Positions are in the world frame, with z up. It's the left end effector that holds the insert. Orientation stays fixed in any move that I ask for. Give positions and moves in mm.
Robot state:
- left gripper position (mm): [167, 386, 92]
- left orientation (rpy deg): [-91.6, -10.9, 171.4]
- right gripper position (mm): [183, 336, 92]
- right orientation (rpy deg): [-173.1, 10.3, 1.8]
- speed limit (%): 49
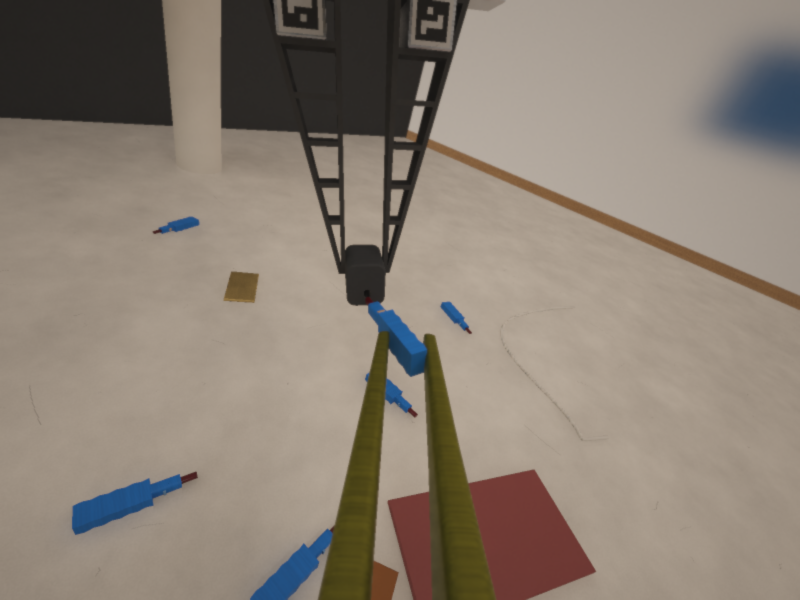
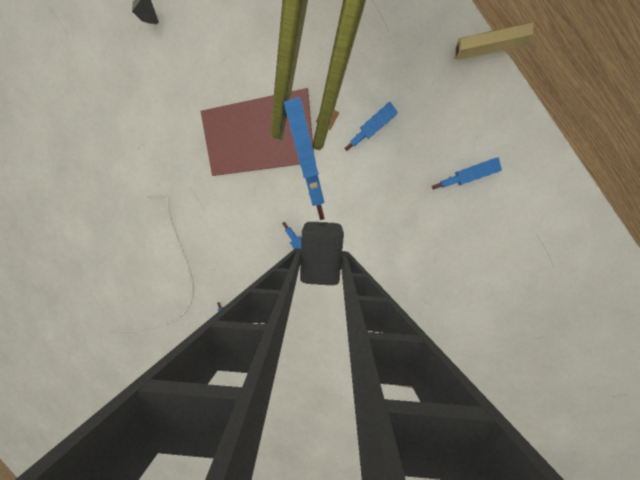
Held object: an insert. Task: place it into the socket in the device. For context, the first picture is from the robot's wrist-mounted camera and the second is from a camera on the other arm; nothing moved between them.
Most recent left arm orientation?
[-91.6, -10.9, 171.4]
